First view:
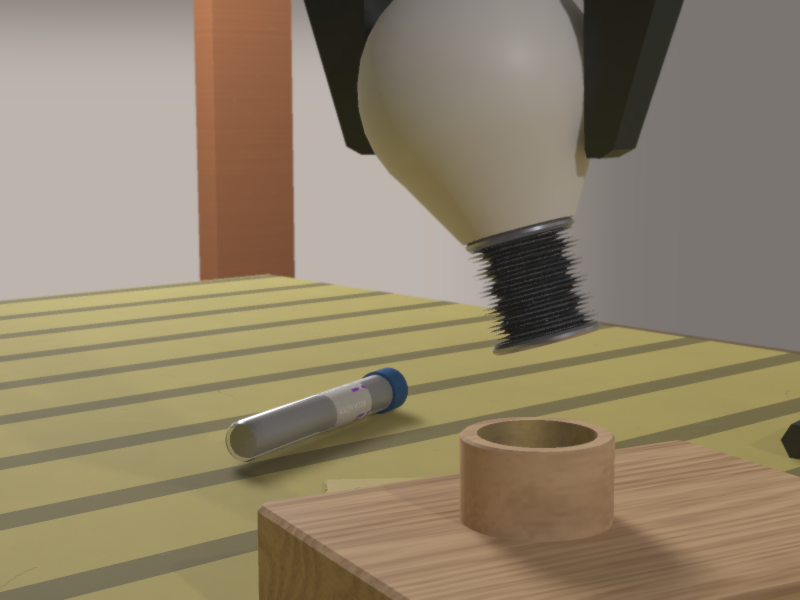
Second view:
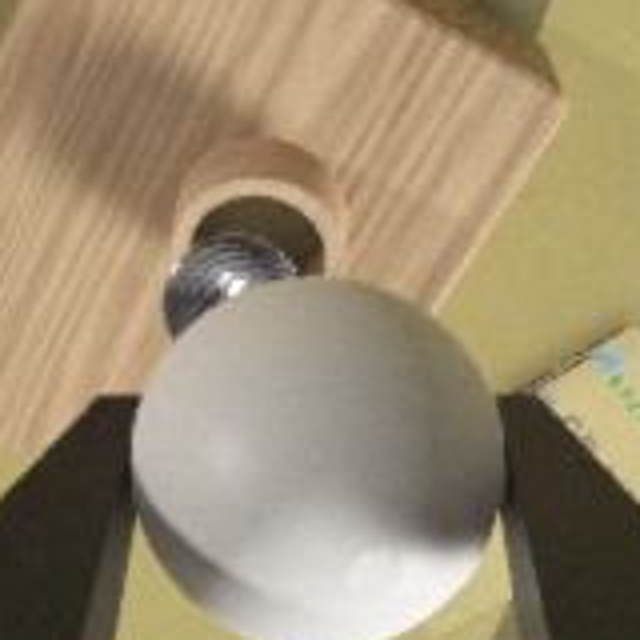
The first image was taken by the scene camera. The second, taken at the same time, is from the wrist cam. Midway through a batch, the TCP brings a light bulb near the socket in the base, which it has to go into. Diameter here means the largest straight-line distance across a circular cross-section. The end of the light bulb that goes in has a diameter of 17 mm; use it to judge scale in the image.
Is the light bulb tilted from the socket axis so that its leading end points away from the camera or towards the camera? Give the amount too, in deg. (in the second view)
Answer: away, 3°
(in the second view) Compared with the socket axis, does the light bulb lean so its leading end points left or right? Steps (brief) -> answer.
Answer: Leading end at (228, 295)
50 mm back along its center line: (353, 530)
If it were straight, that would be at (194, 549)
The difference has a component of 156.0 px right
At about 10.98 px/mm, that's 156.0 / 10.98 = 14.2 mm
Its rear end leans asin(14.2 / 50) = 16° that way, so its leading end points left
Answer: left
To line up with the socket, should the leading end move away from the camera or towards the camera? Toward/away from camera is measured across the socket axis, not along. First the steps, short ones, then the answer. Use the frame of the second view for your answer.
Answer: The second view: leading end at (228, 295), socket at (256, 260)
The first view: leading end at (547, 342), socket at (537, 433)
Let g be the gap along the axis, d the offset away from the second view's camera, and s the offset to the right in the second view
s ≈ -3.1 mm
In the second view it looks 4.5 mm out along the axis: 0.44 g + 0.9 d + 0.02 s = 4.5
In the first view it looks 13.3 mm out along the axis: 0.97 g + 0.19 d + 0.13 s = 13.3
Solving: g = 14.5 mm, d = -2.0 mm
Answer: away
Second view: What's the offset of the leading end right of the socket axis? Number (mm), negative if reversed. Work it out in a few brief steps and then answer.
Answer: Leading end at (228, 295), socket at (256, 260)
Gap along the axis ≈ 14.5 mm
Pushed straight in, it lands at (234, 243)
Its miss has a component of 23.8 px left
Scale that way ≈ 7.75 px/mm
Offset = 23.8 / 7.75 = 3.1 mm
Answer: -3.1
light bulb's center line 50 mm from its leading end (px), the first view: (461, 14)
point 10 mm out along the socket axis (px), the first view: (537, 368)
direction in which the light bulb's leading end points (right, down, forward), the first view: [0.25, 0.97, -0.01]
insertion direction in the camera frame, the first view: [0.00, 0.99, 0.14]
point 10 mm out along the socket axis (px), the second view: (253, 295)
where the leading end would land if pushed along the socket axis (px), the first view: (546, 438)
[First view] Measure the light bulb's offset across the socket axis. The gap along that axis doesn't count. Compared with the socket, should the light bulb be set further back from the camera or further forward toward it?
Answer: Further back
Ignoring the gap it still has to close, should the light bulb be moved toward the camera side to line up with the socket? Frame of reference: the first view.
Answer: No
